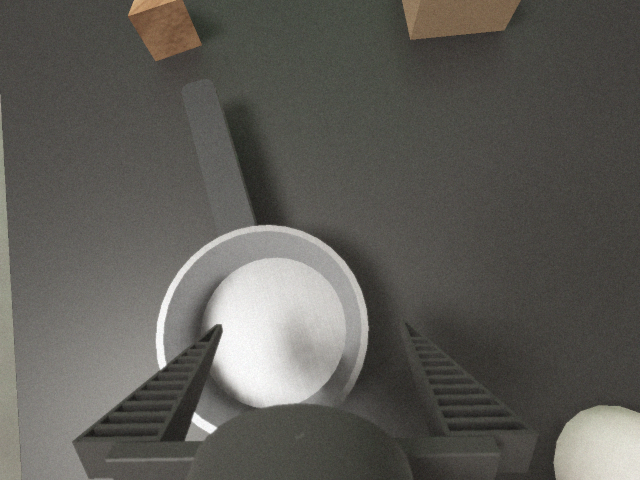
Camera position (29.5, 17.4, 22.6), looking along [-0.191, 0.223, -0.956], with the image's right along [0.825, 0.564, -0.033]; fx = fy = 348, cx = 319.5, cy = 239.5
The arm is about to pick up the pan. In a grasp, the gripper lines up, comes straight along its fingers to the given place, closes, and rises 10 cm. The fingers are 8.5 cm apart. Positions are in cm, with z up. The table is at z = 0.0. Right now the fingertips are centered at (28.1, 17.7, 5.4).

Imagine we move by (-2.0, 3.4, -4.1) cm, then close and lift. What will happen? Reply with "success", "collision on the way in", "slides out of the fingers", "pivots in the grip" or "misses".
pivots in the grip

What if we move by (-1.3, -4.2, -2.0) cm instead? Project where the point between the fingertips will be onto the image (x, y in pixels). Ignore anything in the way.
(245, 382)

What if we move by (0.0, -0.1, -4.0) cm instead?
(313, 330)
